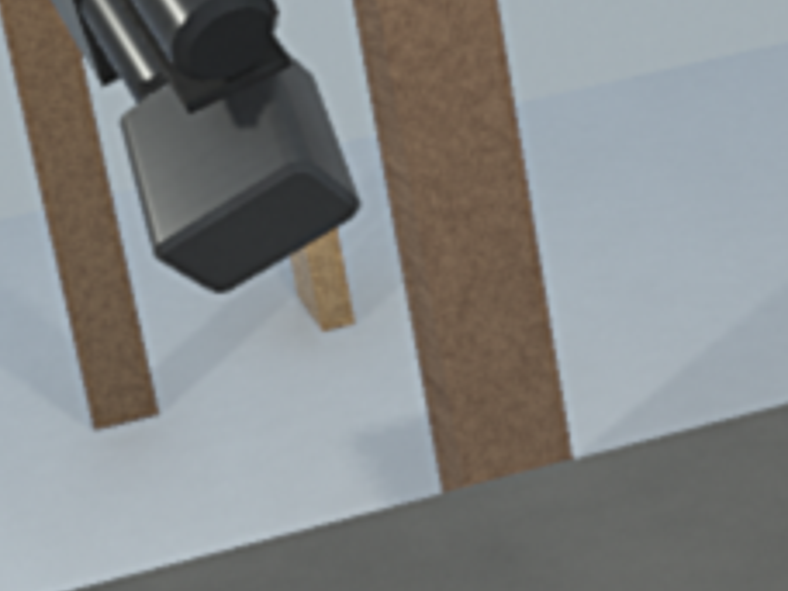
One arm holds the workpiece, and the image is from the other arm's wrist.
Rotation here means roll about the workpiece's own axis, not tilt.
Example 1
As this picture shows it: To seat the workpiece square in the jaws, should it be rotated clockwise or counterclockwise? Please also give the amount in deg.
26° clockwise
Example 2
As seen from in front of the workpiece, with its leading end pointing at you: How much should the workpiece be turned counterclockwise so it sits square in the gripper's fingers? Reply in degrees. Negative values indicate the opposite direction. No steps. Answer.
-26
